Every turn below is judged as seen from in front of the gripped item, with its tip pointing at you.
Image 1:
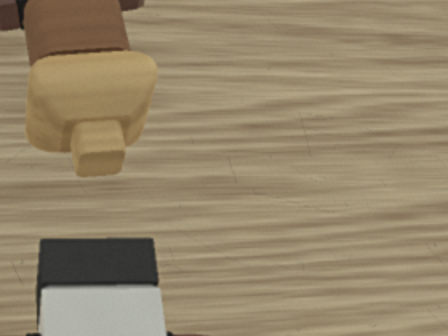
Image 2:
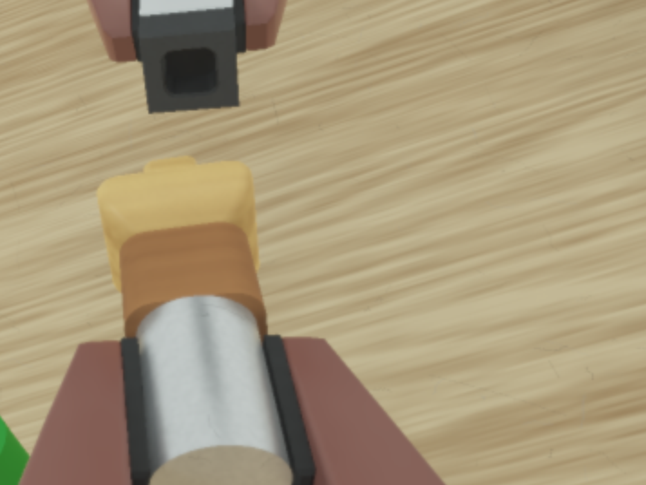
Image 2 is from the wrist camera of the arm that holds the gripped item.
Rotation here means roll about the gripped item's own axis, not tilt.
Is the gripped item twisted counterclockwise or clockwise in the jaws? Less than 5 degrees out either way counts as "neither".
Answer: clockwise
